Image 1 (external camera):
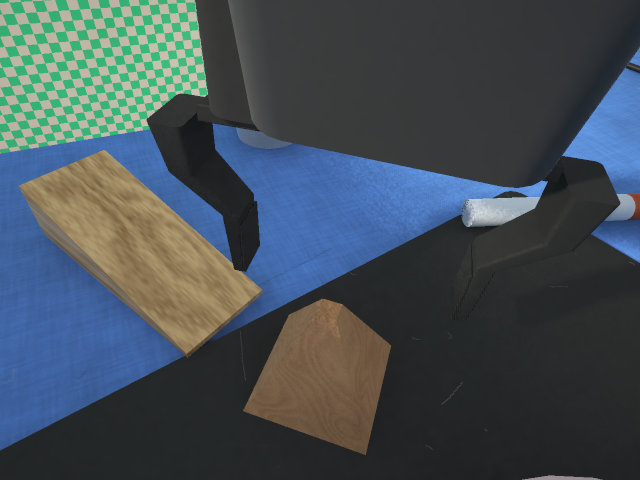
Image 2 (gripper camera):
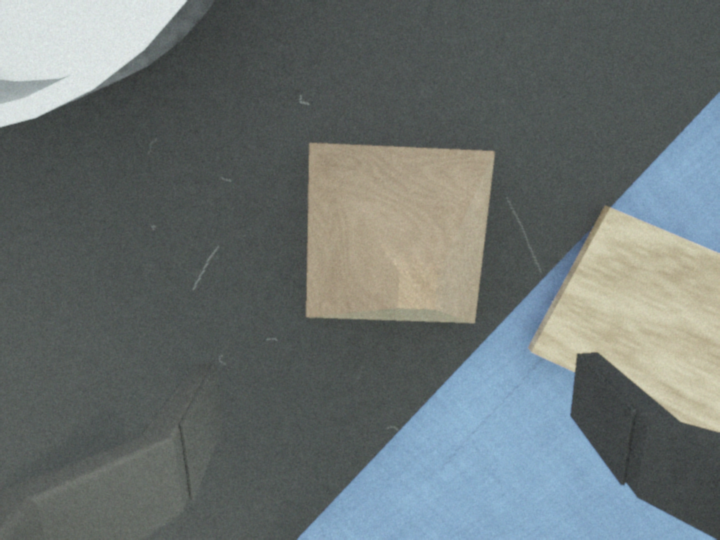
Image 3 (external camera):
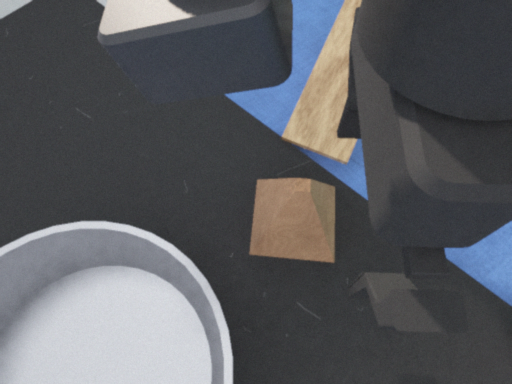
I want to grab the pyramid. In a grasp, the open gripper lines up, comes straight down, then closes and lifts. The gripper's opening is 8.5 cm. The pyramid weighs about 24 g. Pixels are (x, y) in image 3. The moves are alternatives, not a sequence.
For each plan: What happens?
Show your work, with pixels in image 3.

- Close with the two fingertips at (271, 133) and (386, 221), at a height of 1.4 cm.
Way in: clear.
The fingers overlap it by 0.7 cm from their tips.
They meet a corner or a slope.
That's too steep for friction to hold.
Answer: It slips out as the fingers close.

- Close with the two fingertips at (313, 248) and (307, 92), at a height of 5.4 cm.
Way in: clear.
Between the pads: nothing. They close 1.0 cm short of it.
Answer: The fingers miss it, and close on air.

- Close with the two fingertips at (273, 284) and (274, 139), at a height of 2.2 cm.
Way in: clear.
The fingers overlap it by 2.1 cm from their tips.
Width at the pads: 2.7 cm
Once gripped, the pads press on it about 25° from head-on.
Weight: about 24 g
Center of mass: (296, 210), 0.9 cm horizontally from the middle of where it's gripped
The pads can hold that.
Answer: It's held firmly, and lifts cleanly.

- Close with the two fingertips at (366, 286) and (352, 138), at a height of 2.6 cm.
Way in: clear.
Between the pads: nothing. They close 1.0 cm to the side of it.
Answer: The fingers miss it, and close on air.
